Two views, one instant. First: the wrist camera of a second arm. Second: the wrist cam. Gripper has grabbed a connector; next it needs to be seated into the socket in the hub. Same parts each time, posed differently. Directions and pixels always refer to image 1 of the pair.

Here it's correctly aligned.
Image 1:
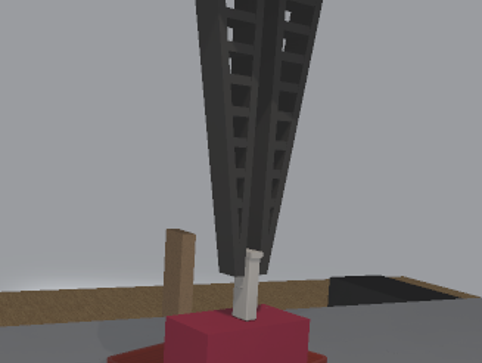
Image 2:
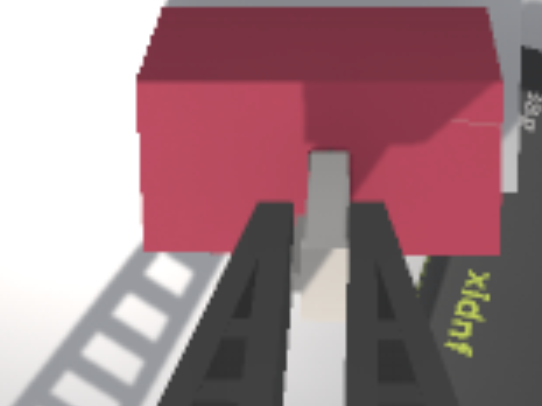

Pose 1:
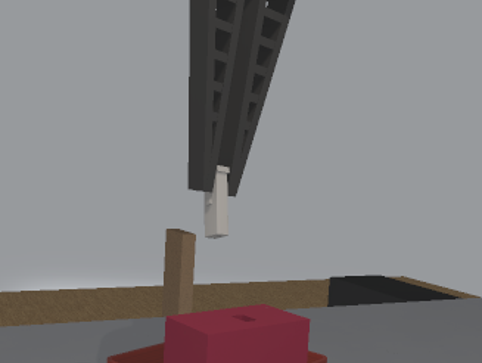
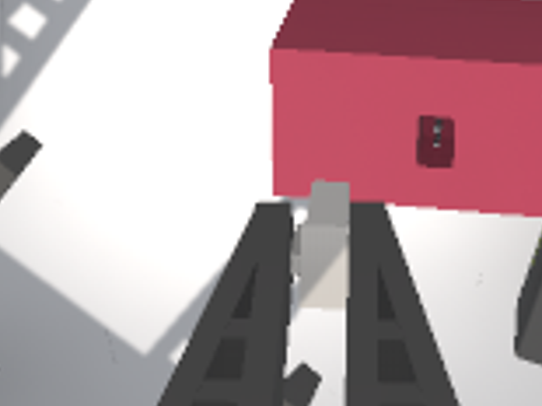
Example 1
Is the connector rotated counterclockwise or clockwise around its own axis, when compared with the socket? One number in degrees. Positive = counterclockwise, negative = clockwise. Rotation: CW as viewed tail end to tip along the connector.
-1

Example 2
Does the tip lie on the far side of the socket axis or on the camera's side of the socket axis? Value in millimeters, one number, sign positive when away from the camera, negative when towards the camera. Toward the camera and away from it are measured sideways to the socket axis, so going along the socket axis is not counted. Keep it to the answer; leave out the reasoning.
-4
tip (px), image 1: [216, 236]
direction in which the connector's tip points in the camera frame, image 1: [0.00, 0.98, -0.20]

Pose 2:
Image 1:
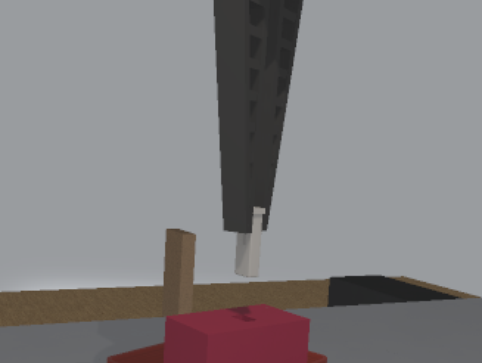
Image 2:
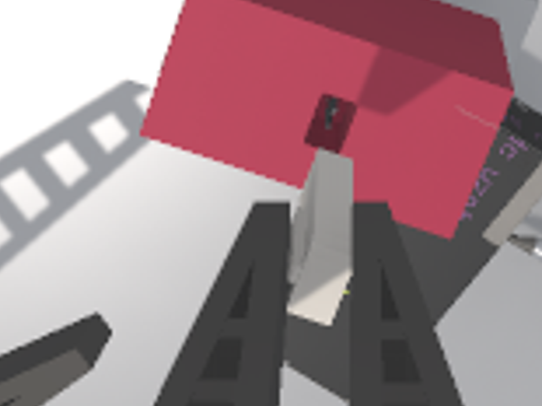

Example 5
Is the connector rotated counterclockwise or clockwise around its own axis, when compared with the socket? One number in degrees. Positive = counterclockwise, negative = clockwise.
0

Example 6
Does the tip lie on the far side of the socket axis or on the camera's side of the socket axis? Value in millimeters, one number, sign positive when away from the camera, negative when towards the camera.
0
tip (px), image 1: [246, 275]
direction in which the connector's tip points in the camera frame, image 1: [-0.05, 0.99, 0.10]

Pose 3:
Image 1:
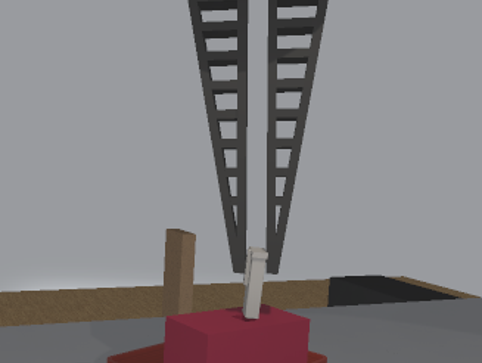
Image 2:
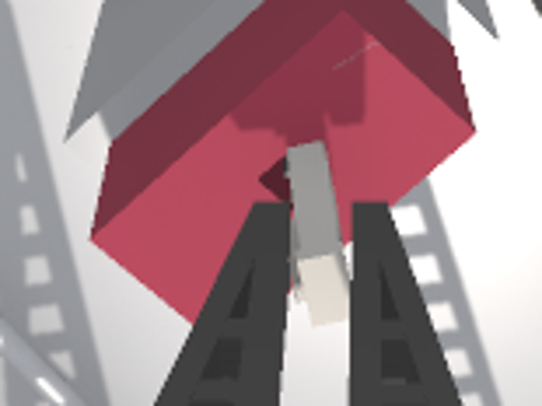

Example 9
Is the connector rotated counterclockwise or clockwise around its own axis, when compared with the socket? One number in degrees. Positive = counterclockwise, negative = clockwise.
-34

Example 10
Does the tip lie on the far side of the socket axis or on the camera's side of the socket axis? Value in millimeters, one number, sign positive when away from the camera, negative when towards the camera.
3
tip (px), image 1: [250, 315]
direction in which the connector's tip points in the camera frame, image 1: [-0.10, 0.98, 0.15]

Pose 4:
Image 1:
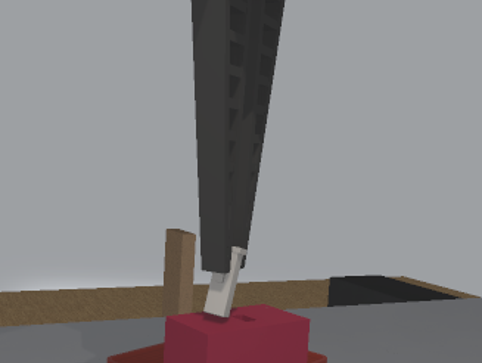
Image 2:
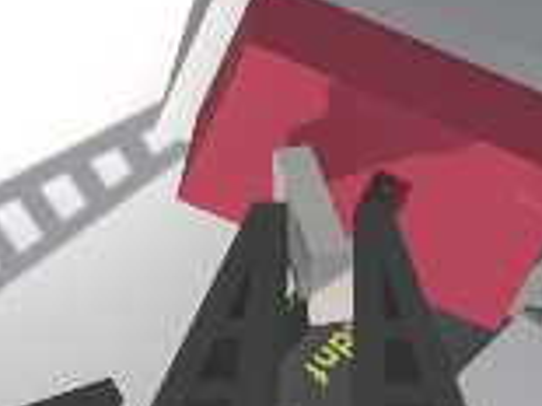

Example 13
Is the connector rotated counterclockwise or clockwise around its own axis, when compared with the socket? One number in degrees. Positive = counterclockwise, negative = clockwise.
25

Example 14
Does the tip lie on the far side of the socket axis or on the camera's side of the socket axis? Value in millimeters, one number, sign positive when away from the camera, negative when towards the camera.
-8
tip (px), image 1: [215, 314]
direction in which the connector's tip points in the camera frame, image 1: [-0.23, 0.97, -0.07]

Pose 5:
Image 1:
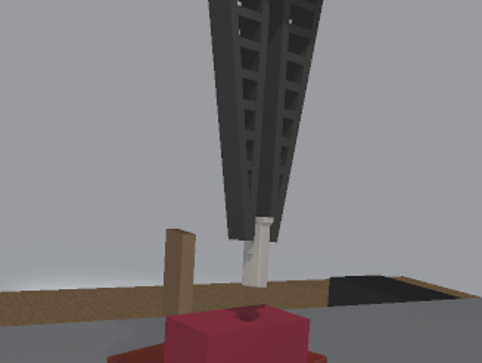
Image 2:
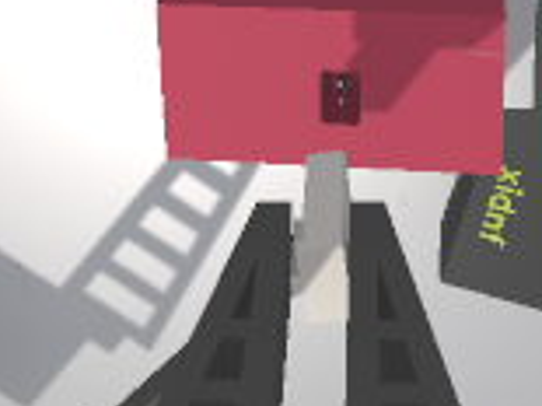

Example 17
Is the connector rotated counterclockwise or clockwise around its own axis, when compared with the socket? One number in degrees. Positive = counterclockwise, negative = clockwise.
6

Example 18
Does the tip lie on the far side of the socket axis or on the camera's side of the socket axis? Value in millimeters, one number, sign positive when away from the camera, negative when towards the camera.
-3
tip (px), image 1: [254, 286]
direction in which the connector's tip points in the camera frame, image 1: [-0.06, 1.00, -0.03]
